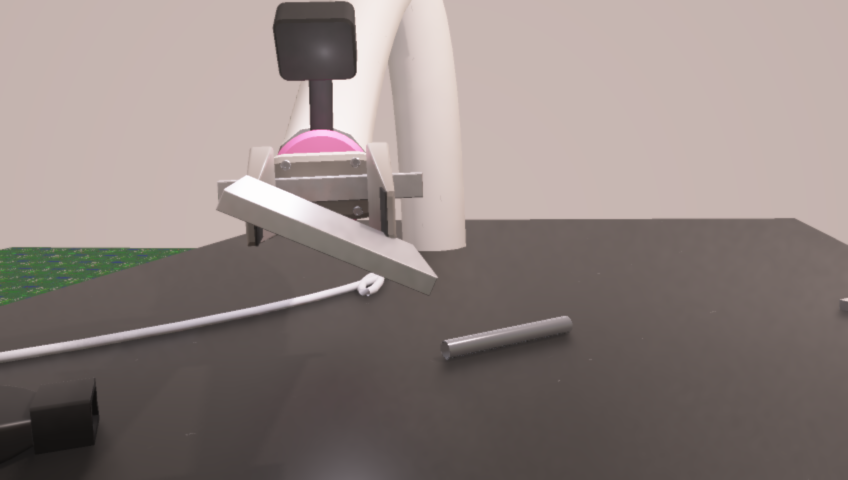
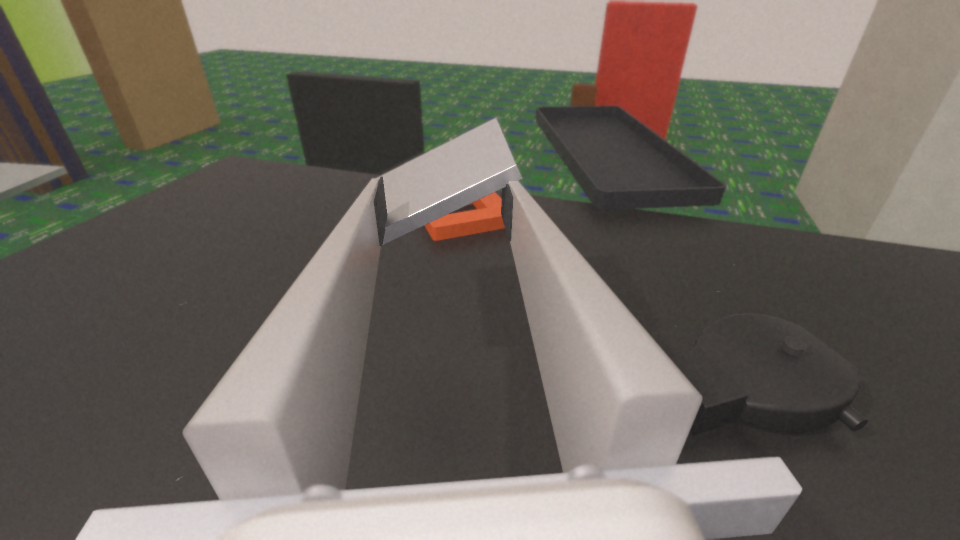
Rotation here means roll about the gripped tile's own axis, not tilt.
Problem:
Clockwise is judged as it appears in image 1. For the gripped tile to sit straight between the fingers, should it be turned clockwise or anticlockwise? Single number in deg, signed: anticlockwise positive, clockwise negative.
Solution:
26
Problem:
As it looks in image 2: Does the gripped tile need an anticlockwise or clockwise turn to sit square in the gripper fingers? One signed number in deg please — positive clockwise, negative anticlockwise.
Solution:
26
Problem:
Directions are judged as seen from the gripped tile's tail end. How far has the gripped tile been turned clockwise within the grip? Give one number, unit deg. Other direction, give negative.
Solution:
-26
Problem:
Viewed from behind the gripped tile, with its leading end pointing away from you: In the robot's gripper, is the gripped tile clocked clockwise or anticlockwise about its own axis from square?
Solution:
Anticlockwise
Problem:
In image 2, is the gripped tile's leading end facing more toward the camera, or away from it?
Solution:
Away
